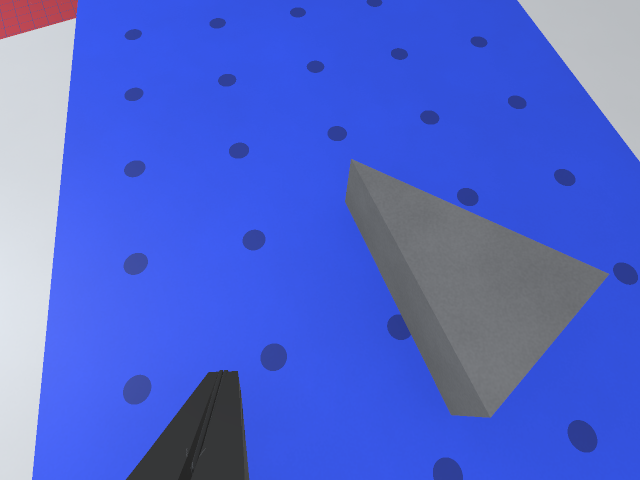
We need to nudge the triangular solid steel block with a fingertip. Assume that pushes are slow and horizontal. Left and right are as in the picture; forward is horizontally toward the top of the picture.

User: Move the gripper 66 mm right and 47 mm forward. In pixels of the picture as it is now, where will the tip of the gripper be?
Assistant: [431, 238]

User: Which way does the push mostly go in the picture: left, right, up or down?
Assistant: right

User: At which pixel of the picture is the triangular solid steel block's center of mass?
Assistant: [458, 284]

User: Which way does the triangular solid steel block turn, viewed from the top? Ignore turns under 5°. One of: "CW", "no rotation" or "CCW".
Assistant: CW
